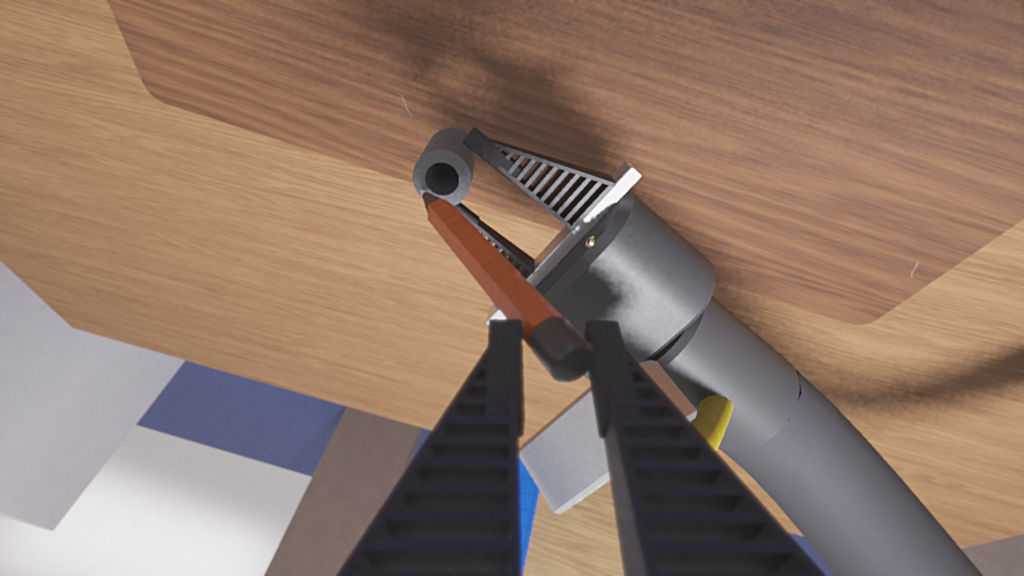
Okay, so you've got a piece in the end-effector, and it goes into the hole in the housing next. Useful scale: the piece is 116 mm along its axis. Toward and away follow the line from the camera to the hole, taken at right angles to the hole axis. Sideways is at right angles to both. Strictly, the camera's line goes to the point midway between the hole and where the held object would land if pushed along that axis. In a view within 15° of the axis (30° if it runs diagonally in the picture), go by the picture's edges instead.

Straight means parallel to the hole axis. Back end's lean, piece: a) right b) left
a
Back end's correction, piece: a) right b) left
b
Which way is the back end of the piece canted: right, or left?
It's canted right.
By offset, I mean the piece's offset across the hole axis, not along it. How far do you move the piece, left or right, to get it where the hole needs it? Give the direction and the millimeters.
5.4 mm right
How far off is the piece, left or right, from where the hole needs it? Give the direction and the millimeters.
5.4 mm left
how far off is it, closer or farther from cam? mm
farther, 7.6 mm
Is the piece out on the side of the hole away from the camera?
Yes
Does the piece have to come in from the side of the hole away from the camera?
Yes
